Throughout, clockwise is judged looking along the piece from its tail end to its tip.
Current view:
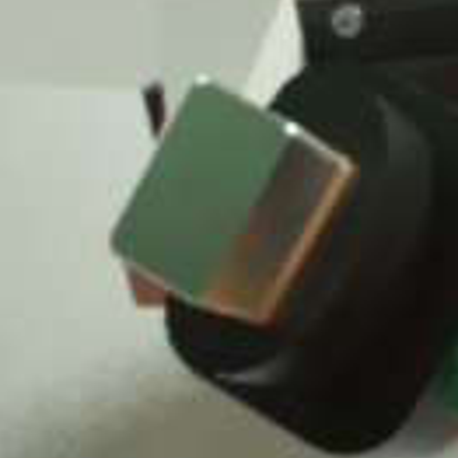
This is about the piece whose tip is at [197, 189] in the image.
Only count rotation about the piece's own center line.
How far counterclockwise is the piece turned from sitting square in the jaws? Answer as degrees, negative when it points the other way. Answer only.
+32

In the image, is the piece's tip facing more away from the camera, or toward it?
Toward
